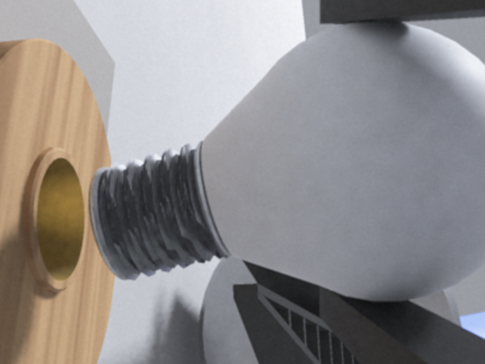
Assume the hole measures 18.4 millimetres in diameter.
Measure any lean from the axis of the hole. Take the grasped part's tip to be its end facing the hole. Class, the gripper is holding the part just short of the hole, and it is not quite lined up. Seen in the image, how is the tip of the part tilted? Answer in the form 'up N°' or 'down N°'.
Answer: down 12°
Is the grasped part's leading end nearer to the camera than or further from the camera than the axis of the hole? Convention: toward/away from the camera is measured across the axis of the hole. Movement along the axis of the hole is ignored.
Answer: nearer
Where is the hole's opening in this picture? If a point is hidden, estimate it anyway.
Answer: (62, 218)
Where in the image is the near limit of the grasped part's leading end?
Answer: (91, 224)
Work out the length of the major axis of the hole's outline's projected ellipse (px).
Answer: 123 px
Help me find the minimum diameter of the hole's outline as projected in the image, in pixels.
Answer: 48 px
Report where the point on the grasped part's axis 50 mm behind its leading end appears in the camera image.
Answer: (466, 135)
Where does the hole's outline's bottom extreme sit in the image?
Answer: (62, 281)
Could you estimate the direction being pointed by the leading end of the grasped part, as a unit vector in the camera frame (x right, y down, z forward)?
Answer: [-0.92, 0.28, 0.28]
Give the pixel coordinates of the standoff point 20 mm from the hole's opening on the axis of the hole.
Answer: (190, 215)
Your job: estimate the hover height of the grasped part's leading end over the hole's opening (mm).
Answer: 9.0 mm
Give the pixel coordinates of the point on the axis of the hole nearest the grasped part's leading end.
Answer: (118, 217)
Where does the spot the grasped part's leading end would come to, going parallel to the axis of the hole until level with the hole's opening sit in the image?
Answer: (54, 224)
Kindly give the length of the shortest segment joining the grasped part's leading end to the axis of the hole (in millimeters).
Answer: 3.2 mm
